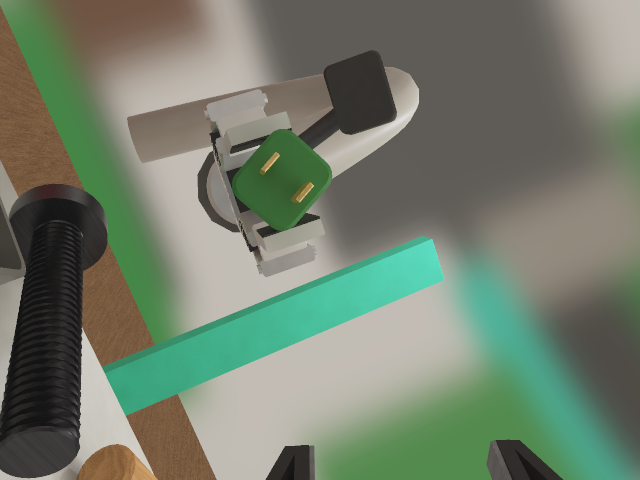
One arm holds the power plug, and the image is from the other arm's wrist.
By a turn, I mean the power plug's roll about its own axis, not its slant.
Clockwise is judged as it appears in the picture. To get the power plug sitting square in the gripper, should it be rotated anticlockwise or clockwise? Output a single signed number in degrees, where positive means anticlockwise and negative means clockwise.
-31

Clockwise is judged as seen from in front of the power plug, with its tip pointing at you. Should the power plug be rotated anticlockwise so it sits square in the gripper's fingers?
No

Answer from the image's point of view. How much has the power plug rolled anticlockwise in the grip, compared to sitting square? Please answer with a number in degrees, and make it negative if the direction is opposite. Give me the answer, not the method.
31
